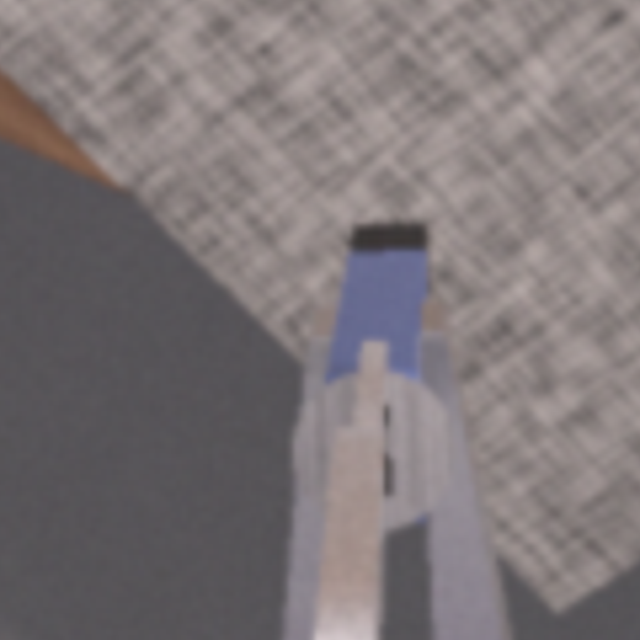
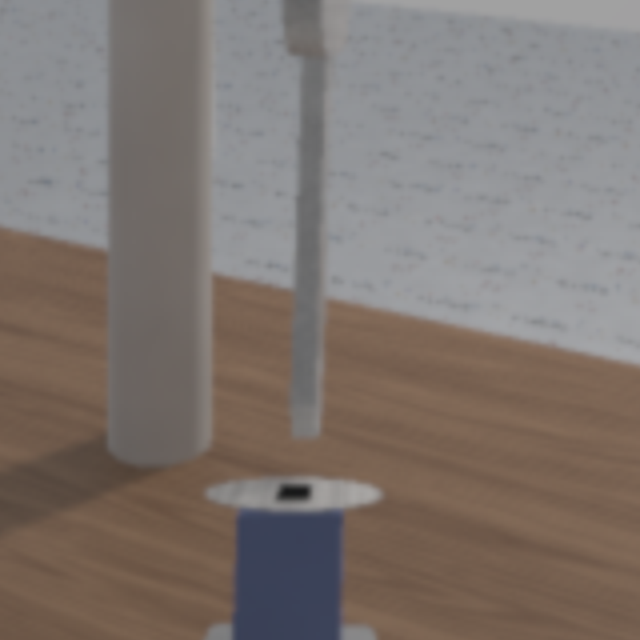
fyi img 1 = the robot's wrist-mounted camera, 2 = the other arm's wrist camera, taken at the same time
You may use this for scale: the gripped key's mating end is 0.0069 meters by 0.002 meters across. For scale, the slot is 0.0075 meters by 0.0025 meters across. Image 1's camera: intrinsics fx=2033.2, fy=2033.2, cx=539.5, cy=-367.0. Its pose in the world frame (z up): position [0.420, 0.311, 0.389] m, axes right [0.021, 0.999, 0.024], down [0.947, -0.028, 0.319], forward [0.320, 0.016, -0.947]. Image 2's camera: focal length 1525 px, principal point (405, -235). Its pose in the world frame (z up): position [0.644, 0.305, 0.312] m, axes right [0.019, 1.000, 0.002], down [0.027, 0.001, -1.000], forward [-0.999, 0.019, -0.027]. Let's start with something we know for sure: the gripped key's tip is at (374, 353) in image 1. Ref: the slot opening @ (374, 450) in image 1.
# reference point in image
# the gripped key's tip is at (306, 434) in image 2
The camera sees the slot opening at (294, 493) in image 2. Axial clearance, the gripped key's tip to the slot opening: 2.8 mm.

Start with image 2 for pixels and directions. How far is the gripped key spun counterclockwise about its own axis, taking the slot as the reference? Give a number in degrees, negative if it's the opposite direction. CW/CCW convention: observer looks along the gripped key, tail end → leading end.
-4
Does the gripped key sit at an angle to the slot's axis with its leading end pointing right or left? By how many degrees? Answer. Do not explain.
0°
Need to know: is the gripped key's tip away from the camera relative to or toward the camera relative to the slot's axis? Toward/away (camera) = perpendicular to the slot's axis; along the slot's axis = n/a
away
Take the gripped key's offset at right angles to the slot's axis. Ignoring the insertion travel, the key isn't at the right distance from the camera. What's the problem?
It's too far from the camera.
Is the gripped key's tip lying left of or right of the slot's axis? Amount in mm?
right, 0.8 mm
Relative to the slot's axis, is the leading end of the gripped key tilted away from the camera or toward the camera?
away
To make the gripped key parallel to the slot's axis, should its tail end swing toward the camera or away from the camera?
away
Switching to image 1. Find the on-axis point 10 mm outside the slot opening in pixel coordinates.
(368, 506)
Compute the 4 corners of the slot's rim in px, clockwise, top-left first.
(356, 404), (388, 403), (392, 496), (360, 498)
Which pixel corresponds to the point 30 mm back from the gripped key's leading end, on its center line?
(357, 587)
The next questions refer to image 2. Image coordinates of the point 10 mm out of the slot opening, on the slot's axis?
(299, 347)
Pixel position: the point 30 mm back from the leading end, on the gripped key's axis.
(318, 48)
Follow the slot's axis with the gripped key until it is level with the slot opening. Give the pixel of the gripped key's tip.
(305, 473)
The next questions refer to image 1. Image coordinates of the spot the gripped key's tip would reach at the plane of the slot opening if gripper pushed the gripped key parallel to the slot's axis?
(376, 339)
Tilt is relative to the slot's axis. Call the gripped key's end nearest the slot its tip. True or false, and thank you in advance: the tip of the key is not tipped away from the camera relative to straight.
True
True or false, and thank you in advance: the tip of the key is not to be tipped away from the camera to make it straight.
False
